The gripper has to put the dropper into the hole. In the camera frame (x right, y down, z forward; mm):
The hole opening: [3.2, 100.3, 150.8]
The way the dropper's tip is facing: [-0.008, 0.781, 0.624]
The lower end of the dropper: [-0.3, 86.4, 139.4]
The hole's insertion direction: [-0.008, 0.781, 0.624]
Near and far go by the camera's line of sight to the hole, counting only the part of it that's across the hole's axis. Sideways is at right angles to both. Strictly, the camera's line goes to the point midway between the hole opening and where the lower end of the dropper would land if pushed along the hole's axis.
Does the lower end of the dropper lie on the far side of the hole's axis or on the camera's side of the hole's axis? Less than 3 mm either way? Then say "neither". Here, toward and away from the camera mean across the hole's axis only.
neither
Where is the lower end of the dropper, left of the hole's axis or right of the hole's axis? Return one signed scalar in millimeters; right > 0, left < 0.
-4
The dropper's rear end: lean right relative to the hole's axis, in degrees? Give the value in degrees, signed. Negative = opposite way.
0.0
